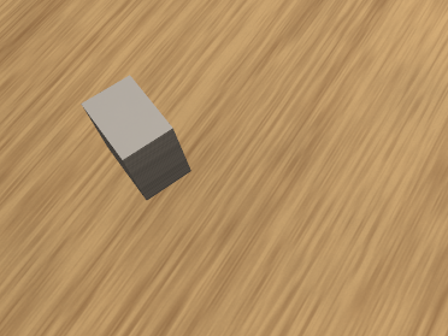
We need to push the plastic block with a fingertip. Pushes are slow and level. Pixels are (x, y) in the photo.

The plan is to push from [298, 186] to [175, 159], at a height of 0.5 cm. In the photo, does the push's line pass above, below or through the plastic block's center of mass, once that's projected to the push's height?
Through it

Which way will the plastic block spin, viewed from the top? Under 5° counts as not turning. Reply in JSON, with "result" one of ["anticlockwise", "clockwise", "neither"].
{"result": "neither"}
